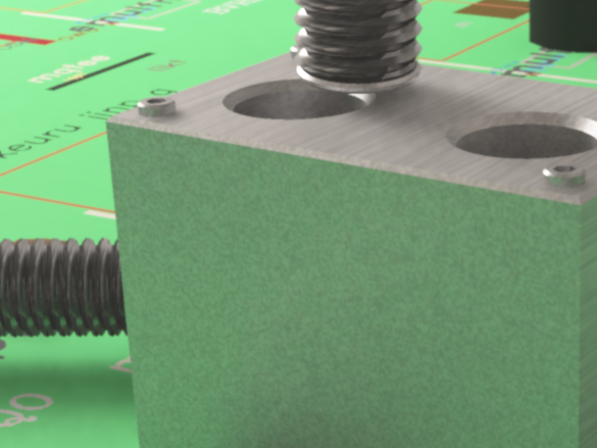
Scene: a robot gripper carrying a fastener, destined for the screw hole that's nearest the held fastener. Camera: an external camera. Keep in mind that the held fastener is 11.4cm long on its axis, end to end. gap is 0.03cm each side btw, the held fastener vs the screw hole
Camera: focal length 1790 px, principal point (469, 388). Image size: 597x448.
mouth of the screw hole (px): (299, 98)
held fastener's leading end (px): (358, 74)
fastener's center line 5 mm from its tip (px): (358, 43)
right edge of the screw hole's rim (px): (365, 95)
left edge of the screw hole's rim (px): (232, 100)
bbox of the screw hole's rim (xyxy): [232, 81, 365, 116]
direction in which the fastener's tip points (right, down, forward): [-0.02, 0.88, 0.48]
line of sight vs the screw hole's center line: 75 degrees
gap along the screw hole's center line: 2.5 mm
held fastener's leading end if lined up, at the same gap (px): (298, 82)
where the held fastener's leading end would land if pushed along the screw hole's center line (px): (359, 90)
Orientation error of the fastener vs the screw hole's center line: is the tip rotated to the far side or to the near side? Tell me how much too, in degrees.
4 degrees to the far side
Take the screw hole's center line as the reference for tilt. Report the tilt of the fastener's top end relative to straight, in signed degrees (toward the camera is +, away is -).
+4°
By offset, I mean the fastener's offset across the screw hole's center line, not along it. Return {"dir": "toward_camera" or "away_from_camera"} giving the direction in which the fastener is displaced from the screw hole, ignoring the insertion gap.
{"dir": "away_from_camera"}
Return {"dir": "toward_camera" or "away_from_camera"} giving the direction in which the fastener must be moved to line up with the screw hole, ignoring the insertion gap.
{"dir": "toward_camera"}
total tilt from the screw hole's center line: 5 degrees
